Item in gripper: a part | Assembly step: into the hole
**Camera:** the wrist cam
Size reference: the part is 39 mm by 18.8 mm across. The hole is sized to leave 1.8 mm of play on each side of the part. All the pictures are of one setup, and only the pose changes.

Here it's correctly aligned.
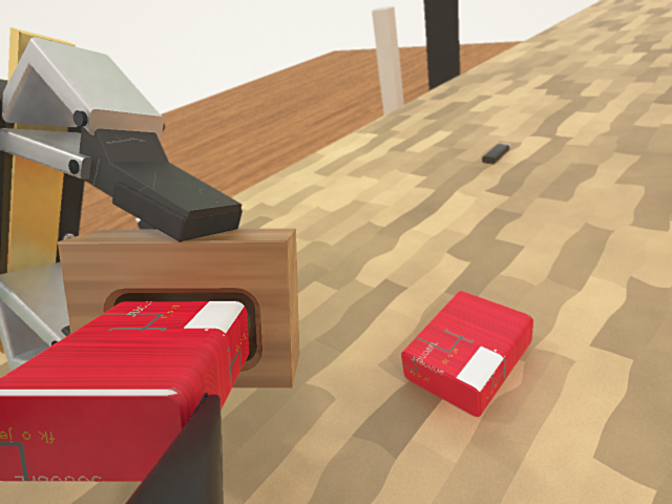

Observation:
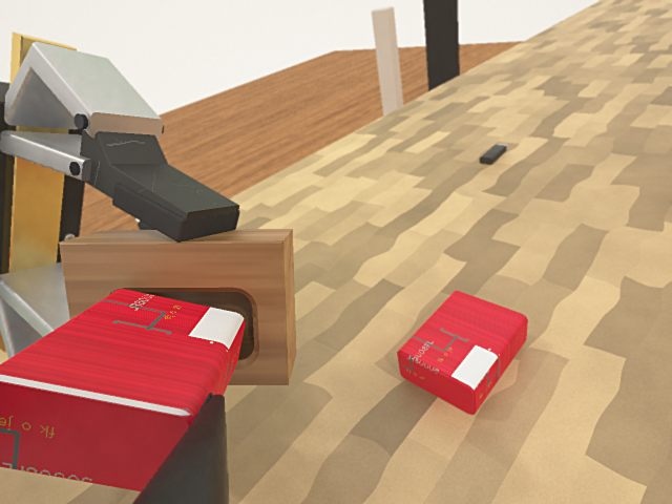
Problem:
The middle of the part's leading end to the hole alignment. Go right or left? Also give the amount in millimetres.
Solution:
0.5 mm right
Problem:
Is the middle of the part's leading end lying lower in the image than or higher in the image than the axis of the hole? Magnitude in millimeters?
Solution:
1.1 mm higher
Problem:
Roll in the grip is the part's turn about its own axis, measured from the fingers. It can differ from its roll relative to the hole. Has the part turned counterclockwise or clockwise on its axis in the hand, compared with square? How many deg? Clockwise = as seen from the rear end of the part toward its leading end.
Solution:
14 degrees clockwise
